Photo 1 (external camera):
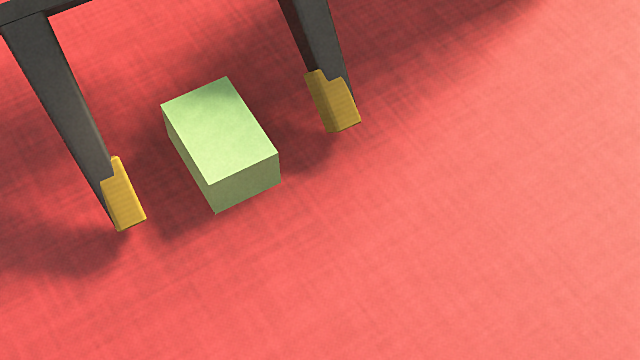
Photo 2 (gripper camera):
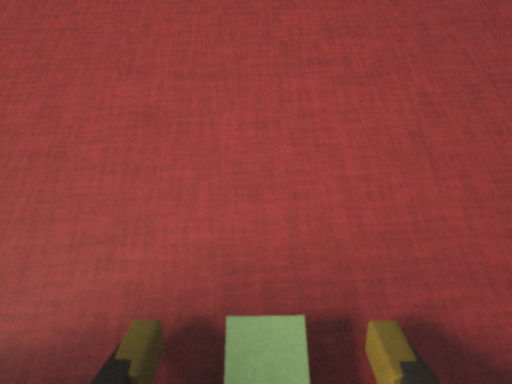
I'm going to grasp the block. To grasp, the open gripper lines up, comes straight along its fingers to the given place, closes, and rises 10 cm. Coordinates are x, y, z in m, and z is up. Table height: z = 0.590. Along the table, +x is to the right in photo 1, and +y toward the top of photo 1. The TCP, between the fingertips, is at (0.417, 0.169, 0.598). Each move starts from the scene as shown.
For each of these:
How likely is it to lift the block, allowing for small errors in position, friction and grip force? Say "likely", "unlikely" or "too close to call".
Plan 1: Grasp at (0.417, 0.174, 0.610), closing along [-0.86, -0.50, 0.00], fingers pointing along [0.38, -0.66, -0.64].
too close to call
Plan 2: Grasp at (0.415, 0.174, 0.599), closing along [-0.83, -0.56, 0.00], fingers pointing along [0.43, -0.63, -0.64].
likely
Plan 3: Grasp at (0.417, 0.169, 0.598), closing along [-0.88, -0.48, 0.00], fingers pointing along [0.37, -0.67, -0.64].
likely
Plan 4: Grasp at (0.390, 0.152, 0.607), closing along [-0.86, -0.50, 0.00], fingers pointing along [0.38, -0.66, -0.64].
unlikely
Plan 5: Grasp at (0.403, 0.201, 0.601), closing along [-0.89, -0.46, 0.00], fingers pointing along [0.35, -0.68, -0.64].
unlikely
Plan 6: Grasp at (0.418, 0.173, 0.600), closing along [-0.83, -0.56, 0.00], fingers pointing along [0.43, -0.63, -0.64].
likely
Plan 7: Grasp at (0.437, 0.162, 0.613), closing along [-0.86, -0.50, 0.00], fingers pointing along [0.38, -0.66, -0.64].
unlikely
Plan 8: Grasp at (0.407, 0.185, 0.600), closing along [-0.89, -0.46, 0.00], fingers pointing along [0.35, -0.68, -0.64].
likely
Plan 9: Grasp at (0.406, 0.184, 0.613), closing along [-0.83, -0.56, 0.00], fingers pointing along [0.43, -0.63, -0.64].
unlikely
